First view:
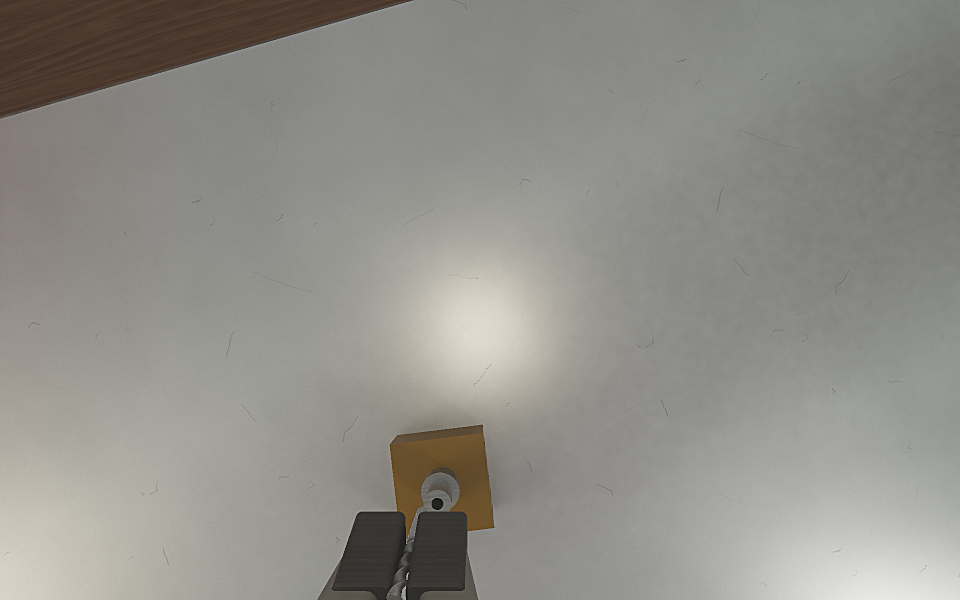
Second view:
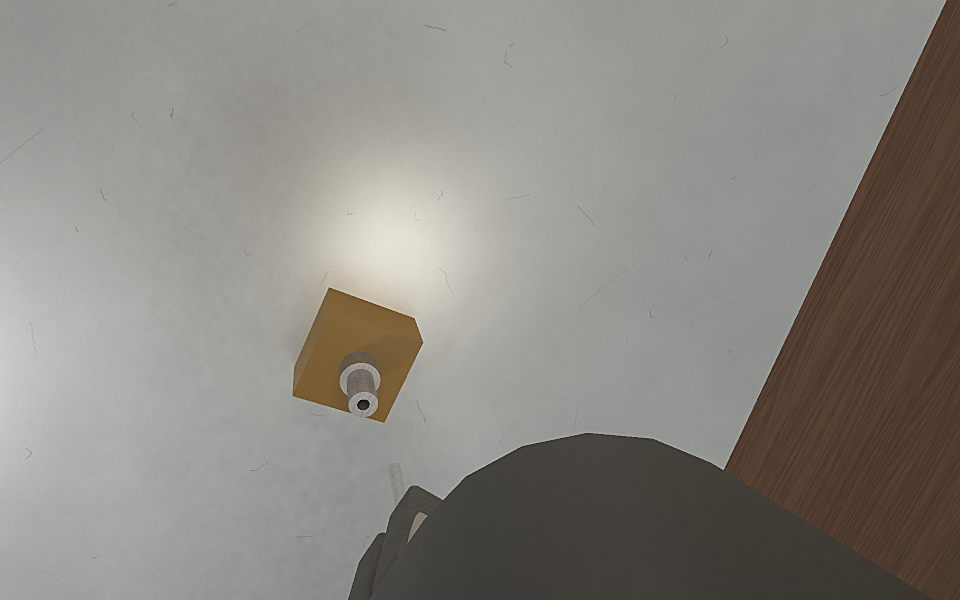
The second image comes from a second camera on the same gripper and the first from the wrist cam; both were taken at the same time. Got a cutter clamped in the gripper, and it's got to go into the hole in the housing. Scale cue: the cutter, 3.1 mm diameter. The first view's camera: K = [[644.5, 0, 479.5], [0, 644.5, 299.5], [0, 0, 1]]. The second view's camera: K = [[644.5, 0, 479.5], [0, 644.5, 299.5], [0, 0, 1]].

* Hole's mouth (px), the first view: (437, 503)
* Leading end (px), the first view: (422, 512)
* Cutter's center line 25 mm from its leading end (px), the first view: (412, 544)
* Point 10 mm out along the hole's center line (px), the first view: (435, 513)
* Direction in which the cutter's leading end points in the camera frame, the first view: [0.00, 0.05, 1.00]
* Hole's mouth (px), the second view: (363, 404)
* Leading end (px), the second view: (394, 467)
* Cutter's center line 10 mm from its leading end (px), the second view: (399, 492)
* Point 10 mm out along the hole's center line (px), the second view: (365, 423)
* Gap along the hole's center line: 29.7 mm
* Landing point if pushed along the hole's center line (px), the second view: (383, 407)
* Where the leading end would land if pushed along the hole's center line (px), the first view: (431, 485)

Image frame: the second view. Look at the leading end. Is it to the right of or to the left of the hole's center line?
Right

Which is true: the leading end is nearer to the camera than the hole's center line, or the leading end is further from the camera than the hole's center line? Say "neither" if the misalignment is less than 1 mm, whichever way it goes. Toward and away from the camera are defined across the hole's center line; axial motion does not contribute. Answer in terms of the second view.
Further

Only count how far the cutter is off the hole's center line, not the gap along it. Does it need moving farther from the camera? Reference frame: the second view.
No.
